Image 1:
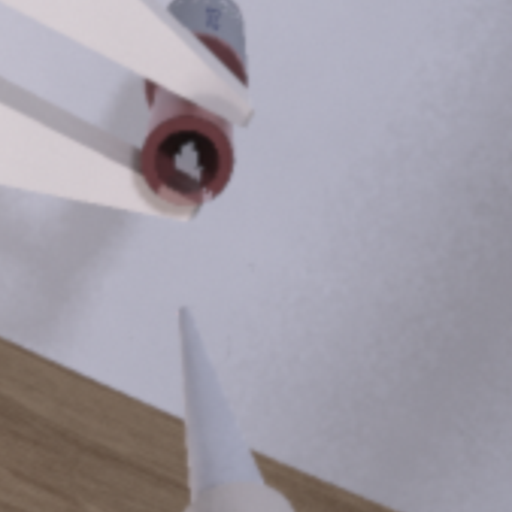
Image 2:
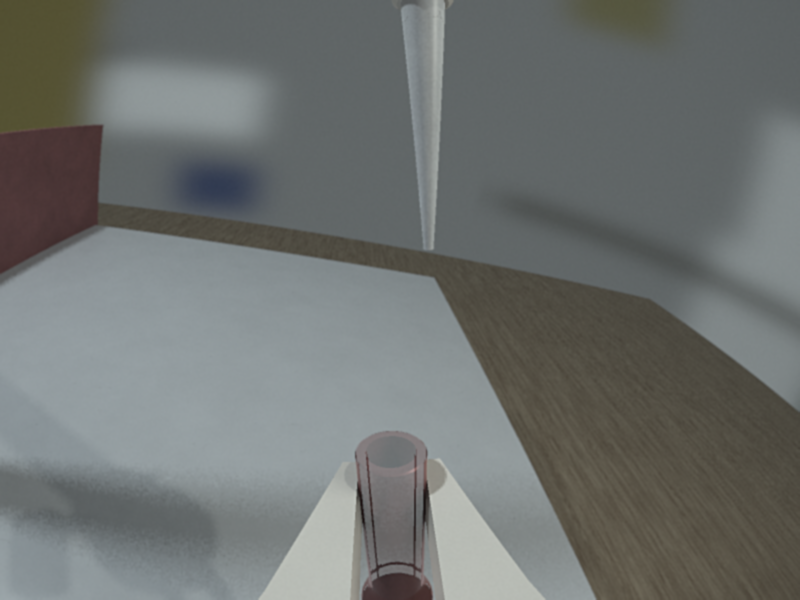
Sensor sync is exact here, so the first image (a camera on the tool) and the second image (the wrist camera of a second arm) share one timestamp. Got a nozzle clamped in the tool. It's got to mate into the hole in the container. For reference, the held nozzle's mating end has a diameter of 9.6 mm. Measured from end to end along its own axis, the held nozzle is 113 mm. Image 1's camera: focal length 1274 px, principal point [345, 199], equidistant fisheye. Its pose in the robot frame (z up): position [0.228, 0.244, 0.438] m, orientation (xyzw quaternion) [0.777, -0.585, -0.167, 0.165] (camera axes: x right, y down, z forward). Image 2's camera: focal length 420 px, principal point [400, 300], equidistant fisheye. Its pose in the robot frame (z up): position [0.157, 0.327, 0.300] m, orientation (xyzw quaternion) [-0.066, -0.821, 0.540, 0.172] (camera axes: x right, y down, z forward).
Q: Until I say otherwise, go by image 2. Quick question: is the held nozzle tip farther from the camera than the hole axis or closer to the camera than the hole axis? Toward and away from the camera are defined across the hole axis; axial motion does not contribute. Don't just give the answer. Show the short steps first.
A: Image 2: tip at [428, 249], hole at [391, 451]
Image 1: tip at [184, 312], hole at [187, 161]
Let g be the gap along the axis, d the offset away from image 2's camera, and s the offset to the right in image 2
s ≈ 8.6 mm
In image 2 it looks 39.1 mm out along the axis: 0.77 g + 0.64 d - 0.04 s = 39.1
In image 1 it looks 2.0 mm across the axis (right is positive): 0.9 d - 0.43 s = 2.0
Solving: g = 46.0 mm, d = 6.3 mm
=> farther
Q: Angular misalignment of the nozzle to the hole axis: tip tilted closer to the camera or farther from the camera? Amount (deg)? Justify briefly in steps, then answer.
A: If it were straight, the nozzle would be seen about 78° from end-on
It's seen about 86° from end-on
Its back end leans 86 - 78 = 8° farther from the camera, so its tip points closer to the camera
=> closer, 8 deg
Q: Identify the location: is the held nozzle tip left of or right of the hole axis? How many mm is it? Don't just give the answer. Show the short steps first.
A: Tip at [428, 249], hole at [391, 451]
Gap along the axis ≈ 46.2 mm
Pushed straight in, it lands at [426, 435]
Its miss has a component of 35.7 px right
Scale that way ≈ 4.16 px/mm
Offset = 35.7 / 4.16 = 8.6 mm
=> right, 8.6 mm
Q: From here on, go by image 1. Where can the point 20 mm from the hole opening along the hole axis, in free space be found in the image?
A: [183, 193]
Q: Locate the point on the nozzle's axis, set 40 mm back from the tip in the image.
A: [219, 457]
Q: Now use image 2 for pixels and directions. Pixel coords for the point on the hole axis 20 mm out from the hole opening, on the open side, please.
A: [388, 378]
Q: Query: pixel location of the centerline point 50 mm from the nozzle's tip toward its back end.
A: [423, 20]
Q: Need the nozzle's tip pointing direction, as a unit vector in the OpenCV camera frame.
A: [0.02, 0.98, 0.18]
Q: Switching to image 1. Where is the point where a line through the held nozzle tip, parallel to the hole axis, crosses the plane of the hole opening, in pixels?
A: [191, 217]
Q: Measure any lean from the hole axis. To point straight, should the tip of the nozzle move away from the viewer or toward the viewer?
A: away
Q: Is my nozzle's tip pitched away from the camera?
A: No.
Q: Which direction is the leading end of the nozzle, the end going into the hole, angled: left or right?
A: left
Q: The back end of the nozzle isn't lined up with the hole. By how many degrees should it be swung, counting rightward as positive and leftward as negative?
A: -8°
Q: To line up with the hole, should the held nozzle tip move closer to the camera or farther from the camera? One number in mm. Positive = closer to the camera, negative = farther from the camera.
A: 10.5
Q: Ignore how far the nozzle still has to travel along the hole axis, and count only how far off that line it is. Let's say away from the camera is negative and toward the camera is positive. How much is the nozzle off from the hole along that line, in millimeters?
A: -10.5 mm
